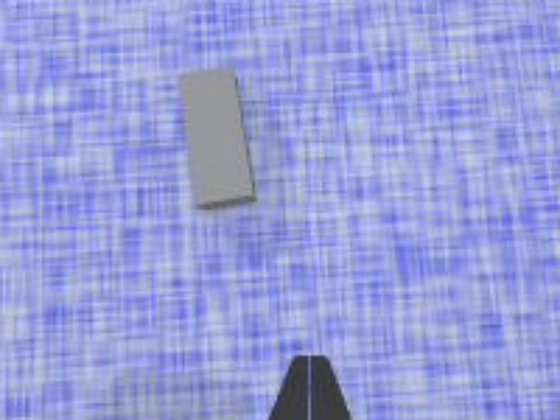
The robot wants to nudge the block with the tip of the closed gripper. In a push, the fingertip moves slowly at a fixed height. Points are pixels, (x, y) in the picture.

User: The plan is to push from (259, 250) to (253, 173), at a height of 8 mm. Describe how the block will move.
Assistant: It slides, and turns counterclockwise by about 10° (seen from above).
